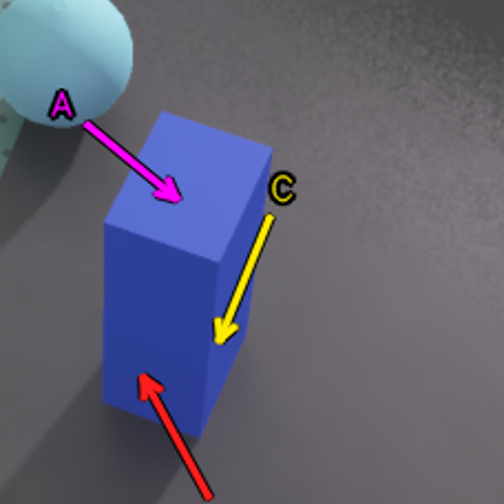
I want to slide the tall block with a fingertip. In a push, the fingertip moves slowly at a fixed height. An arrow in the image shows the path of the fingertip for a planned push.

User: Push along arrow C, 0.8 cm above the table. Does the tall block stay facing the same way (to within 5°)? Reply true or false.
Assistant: false
